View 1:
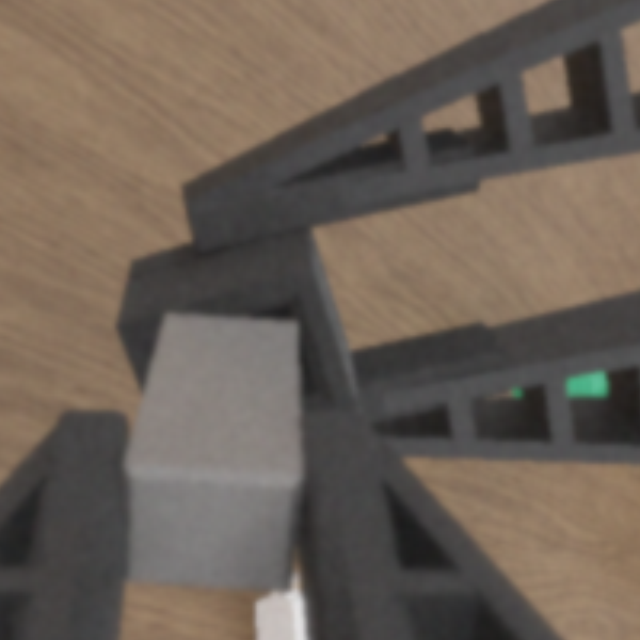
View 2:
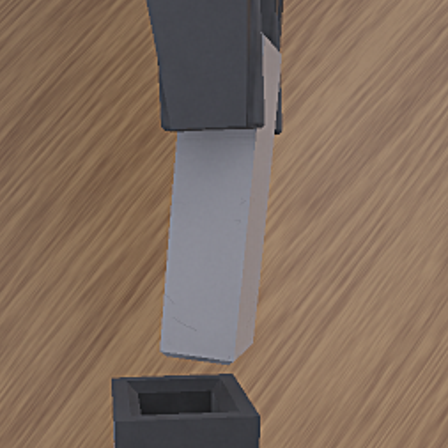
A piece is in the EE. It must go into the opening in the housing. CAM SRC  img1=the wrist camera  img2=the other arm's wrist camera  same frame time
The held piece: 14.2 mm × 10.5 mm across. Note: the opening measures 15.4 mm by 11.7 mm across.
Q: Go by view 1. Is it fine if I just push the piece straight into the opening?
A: Not yet. Swing the piece's tail end 5° away from the viewer, pivoting on its leading end. Turn it 21° anticlockwise, as seen from its tail end. Move the piece 1 mm to the right and 4 mm away from the viewer. Then push it straight in.

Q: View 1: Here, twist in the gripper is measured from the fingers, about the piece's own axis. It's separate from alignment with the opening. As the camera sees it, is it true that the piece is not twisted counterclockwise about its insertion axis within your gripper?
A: Yes

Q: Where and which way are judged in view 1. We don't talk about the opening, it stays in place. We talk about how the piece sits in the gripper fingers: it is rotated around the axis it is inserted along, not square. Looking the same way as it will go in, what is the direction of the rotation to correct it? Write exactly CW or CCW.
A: CCW
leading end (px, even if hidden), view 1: (228, 361)
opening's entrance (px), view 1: (240, 373)
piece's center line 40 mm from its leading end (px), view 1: (212, 505)
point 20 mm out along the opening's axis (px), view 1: (238, 449)
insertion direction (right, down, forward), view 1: [0.00, -0.48, 0.88]
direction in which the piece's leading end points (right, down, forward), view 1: [0.02, -0.40, 0.92]
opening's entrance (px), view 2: (179, 395)
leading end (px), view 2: (208, 352)
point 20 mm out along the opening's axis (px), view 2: (177, 260)
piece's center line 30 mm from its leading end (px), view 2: (227, 146)
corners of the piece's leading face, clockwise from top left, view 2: (166, 356), (189, 340), (246, 348), (228, 365)
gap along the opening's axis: 6 mm
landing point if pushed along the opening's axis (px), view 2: (208, 394)
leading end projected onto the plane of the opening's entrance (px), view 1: (229, 340)

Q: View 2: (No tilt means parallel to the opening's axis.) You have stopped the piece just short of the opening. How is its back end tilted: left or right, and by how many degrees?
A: Right, 5°
